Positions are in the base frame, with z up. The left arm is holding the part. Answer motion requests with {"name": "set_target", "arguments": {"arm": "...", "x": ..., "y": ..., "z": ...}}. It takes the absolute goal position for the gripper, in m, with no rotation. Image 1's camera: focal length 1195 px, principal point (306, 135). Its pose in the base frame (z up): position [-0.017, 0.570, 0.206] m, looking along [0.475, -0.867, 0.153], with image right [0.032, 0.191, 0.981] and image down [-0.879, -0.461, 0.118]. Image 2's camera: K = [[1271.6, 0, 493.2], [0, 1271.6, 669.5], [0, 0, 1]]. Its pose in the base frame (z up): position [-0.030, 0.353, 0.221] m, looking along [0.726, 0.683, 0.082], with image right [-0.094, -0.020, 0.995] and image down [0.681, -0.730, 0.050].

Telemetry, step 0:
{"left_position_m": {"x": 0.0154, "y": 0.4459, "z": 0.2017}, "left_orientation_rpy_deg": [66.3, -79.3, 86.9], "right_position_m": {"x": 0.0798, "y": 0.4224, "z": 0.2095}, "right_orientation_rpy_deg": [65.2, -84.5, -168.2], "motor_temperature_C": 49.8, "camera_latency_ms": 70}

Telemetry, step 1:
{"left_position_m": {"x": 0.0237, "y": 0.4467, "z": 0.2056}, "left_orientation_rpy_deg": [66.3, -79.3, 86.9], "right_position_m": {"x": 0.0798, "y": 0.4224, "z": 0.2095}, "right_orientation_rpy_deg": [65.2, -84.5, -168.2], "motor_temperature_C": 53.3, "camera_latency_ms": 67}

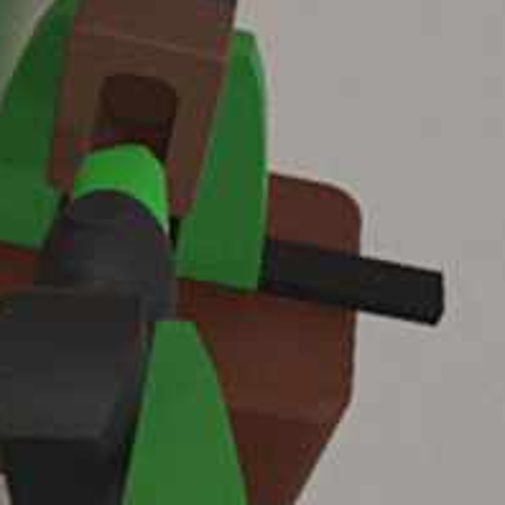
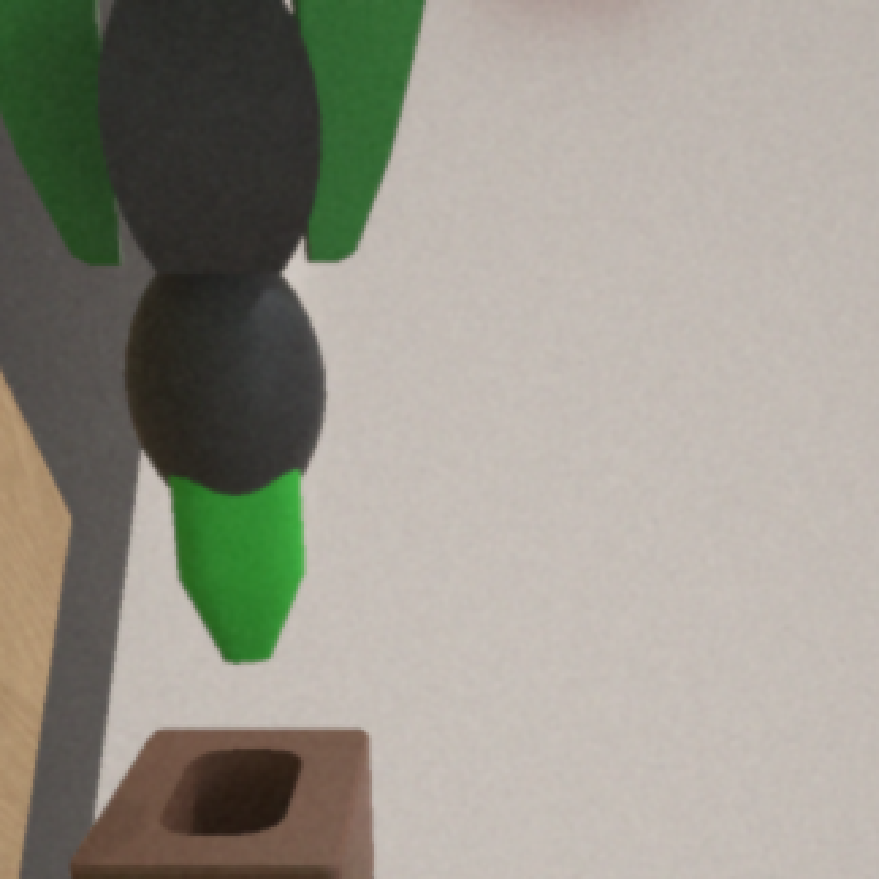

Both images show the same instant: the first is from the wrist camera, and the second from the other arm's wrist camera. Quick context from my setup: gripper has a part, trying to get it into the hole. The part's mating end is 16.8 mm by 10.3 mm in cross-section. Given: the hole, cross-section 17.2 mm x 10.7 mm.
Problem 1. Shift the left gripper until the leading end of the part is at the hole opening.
{"name": "set_target", "arguments": {"arm": "left", "x": 0.0336, "y": 0.4390, "z": 0.2050}}
